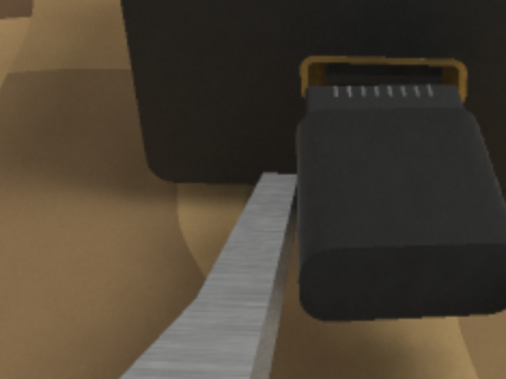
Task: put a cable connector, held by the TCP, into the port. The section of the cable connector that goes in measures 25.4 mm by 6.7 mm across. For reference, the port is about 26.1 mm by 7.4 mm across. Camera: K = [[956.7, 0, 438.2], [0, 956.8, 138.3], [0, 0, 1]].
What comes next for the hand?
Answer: Tilt the cable connector's rear end 7 deg left and 3 deg farther from the camera, pivoting on its leading end. Then slide it straight in.

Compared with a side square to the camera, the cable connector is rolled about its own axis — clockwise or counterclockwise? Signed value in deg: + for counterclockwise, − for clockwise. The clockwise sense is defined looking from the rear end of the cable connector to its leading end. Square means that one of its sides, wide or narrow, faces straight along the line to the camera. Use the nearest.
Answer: -10

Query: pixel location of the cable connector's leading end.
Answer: x=381, y=102

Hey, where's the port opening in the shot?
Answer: x=383, y=82

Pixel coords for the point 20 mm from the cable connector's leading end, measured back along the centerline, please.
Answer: x=392, y=166

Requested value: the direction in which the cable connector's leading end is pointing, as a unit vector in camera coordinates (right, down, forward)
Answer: [-0.13, -0.51, 0.85]

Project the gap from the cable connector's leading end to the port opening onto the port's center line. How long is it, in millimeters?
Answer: 7.3 mm

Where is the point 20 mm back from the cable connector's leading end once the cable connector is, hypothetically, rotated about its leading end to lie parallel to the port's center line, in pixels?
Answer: x=374, y=171

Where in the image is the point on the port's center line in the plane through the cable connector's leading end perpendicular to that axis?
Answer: x=381, y=104

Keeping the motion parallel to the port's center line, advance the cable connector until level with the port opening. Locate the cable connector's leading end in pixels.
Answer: x=383, y=81
